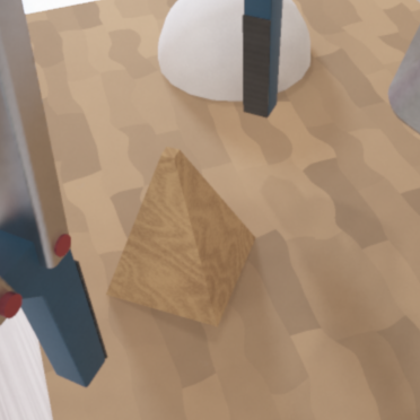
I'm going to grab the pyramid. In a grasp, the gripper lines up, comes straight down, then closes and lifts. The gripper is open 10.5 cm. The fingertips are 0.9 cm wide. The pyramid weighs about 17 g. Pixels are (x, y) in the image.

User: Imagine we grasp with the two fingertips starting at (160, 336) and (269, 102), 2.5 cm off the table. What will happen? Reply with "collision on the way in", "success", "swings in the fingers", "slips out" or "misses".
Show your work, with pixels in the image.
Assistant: Way in: clear.
The fingers overlap it by 1.1 cm from their tips.
Width at the pads: 2.1 cm
Once gripped, the pads press on it about 20° from head-on.
Weight: about 17 g
Center of mass: (180, 237), 0.9 cm horizontally from the middle of where it's gripped
The pads can hold that.
Answer: success
